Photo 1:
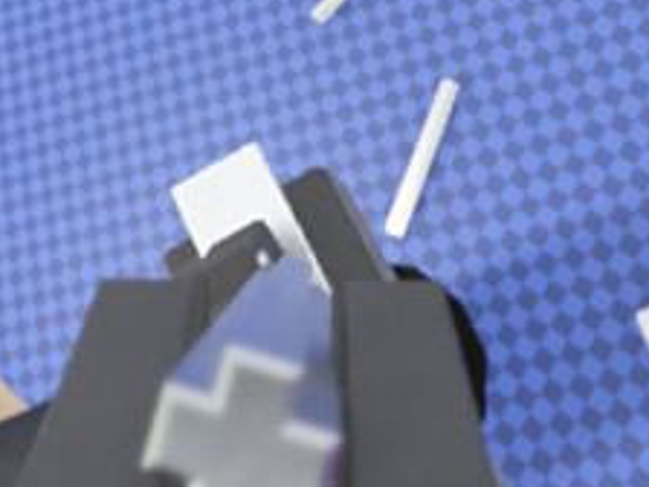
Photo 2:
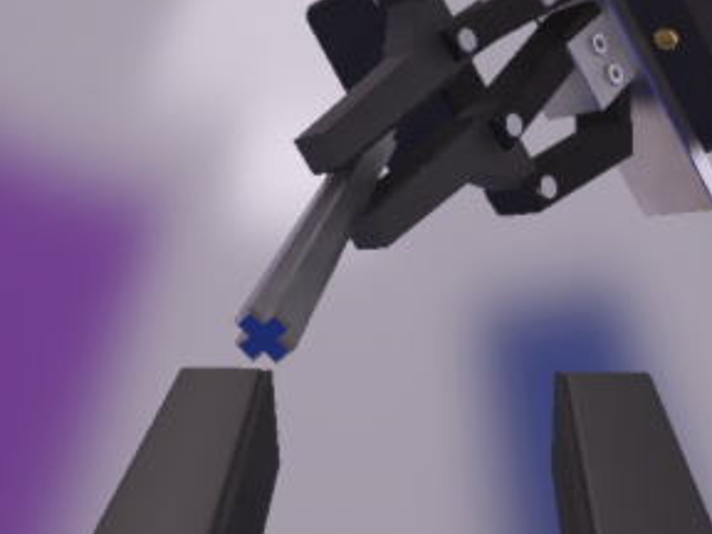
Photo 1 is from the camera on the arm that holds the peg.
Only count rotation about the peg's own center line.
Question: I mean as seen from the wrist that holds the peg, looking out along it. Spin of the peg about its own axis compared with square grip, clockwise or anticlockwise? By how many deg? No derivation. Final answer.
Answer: clockwise, 15 degrees

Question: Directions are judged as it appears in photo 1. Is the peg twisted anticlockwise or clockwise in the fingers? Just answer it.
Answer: clockwise

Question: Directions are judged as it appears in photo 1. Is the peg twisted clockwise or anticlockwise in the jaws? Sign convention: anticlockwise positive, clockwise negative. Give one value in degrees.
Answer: -15

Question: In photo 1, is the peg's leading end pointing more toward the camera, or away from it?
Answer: away
